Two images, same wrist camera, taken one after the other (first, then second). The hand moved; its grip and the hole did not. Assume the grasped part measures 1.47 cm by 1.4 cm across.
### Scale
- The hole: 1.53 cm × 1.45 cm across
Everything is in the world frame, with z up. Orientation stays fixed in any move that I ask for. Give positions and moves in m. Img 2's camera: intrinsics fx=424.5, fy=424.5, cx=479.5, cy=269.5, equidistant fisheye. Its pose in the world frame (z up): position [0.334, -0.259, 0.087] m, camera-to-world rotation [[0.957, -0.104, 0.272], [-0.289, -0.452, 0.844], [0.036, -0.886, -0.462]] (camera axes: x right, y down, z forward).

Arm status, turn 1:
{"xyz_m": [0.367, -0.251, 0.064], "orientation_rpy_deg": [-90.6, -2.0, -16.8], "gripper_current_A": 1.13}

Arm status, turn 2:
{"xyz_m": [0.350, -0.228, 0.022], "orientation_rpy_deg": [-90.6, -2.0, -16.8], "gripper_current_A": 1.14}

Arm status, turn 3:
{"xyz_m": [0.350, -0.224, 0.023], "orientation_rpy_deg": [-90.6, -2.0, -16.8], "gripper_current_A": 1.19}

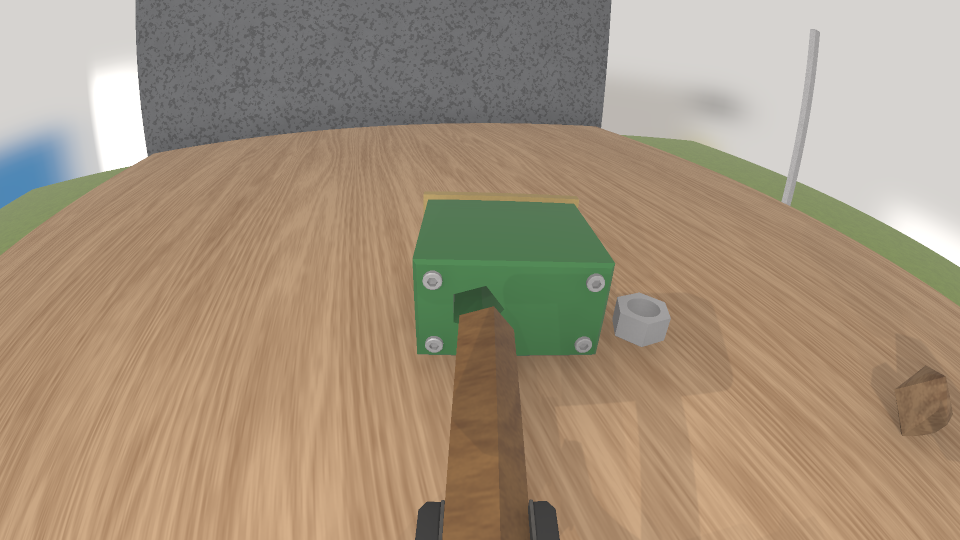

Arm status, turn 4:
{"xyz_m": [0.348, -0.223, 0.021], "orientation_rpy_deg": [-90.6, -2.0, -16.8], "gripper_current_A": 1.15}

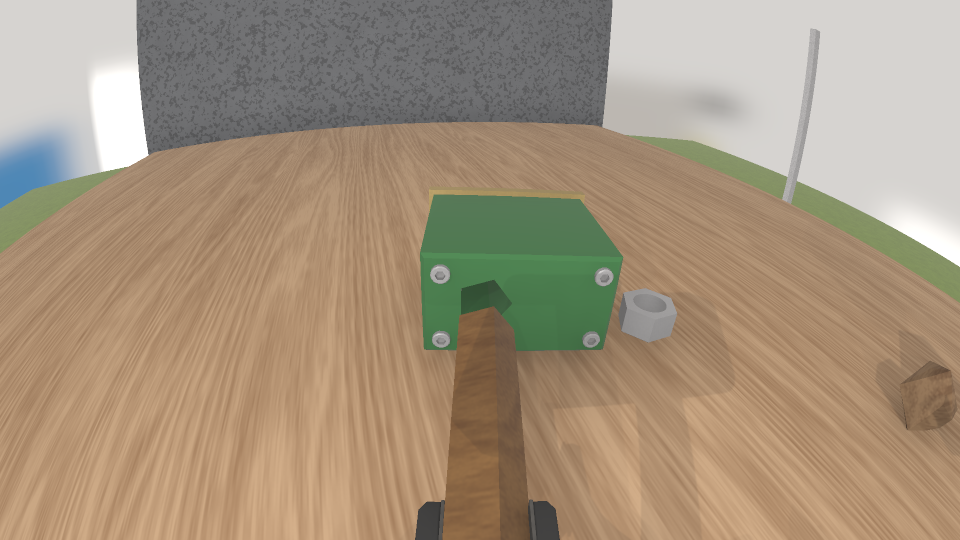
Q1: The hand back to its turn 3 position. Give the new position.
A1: [0.350, -0.224, 0.023]
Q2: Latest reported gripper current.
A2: 1.15 A
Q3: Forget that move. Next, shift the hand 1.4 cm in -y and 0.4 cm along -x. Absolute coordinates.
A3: [0.344, -0.237, 0.021]
